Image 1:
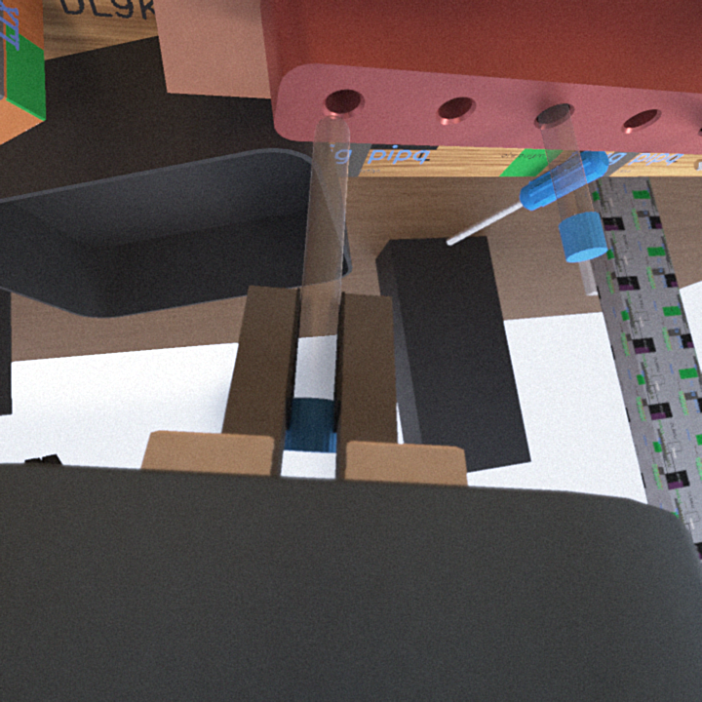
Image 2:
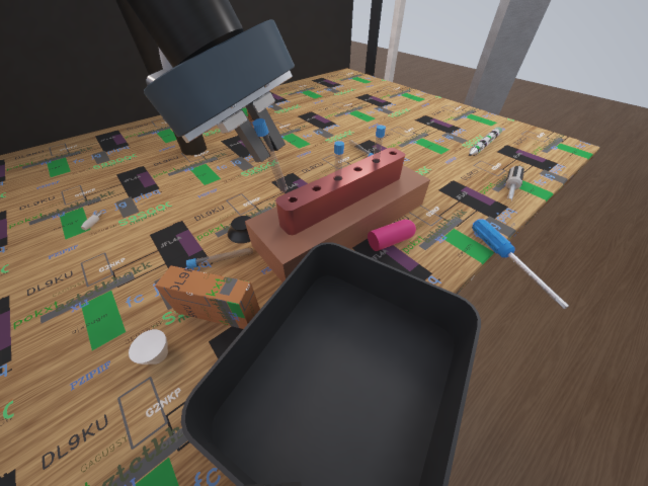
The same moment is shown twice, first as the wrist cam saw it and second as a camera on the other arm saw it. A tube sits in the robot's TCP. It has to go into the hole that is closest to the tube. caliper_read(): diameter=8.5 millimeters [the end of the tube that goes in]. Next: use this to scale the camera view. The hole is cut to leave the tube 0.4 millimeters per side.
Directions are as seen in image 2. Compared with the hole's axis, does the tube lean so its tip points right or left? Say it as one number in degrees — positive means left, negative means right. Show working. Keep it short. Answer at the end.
Tip at (284, 191)
50 mm back along its center line: (269, 150)
If it were straight, that would be at (278, 146)
The difference has a component of 9.4 px left
At about 1.09 px/mm, that's 9.4 / 1.09 = 8.6 mm
Its tail end leans asin(8.6 / 50) = 10° that way, so its tip points right
So: -10
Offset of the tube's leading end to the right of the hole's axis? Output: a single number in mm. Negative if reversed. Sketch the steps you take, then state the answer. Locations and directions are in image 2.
Tip at (284, 191), hole at (292, 199)
Gap along the axis ≈ 9.3 mm
Pushed straight in, it lands at (285, 198)
Its miss has a component of 7.2 px left
Scale that way ≈ 0.92 px/mm
Offset = 7.2 / 0.92 = 7.8 mm
So: -7.8
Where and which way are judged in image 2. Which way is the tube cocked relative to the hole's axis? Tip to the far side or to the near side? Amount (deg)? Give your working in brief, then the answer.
Tip at (284, 191)
50 mm back along its center line: (269, 150)
If it were straight, that would be at (278, 146)
The difference has a component of 2.4 px to the near side
At about 0.52 px/mm, that's 2.4 / 0.52 = 4.6 mm
Its tail end leans asin(4.6 / 50) = 5° that way, so its tip points to the far side
So: 5 degrees to the far side
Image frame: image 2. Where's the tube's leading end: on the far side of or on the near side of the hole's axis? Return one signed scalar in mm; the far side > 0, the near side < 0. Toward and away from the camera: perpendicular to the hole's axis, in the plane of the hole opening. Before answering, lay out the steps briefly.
Image 2: tip at (284, 191), hole at (292, 199)
Image 1: tip at (333, 119), hole at (343, 105)
Let g be the gap along the axis, d the offset away from image 2's camera, and s the offset to the right in image 2
s ≈ -7.8 mm
In image 2 it looks 9.1 mm out along the axis: 0.8 g + 0.6 d + 0.01 s = 9.1
In image 1 it looks 2.8 mm out along the axis: 0.8 g - 0.4 d + 0.45 s = 2.8
Solving: g = 9.3 mm, d = 2.9 mm
So: 2.9
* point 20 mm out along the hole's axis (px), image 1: (353, 175)
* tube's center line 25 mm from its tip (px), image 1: (326, 214)
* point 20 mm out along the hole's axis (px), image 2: (291, 183)
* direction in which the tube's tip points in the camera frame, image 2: [0.16, 0.59, 0.79]
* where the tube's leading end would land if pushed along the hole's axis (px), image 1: (328, 85)
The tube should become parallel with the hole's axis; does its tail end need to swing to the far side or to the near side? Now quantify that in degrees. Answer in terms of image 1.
4 degrees to the far side
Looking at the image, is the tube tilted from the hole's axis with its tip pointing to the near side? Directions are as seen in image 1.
no
